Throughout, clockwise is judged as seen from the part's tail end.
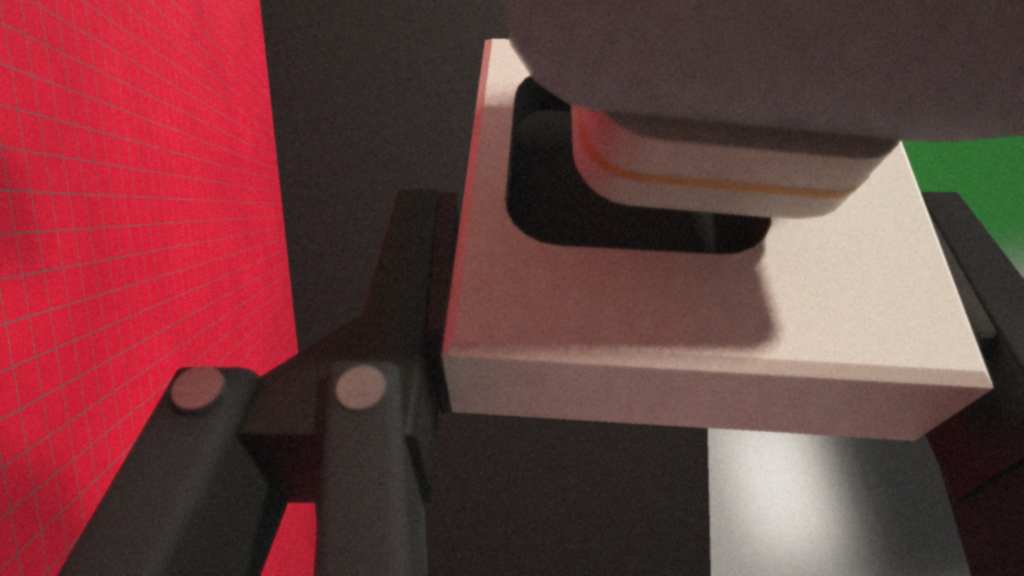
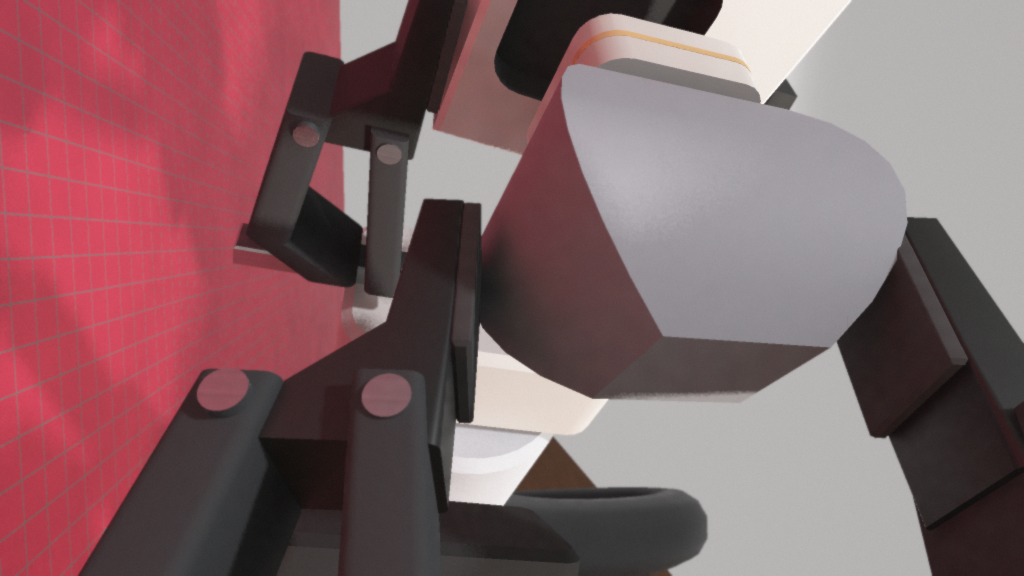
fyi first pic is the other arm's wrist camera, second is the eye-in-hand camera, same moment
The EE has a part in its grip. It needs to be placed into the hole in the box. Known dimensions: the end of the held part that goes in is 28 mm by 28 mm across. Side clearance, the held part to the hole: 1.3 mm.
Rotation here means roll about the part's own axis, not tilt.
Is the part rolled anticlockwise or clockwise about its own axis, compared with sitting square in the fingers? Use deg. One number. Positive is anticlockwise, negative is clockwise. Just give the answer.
-18

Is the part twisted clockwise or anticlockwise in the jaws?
Clockwise
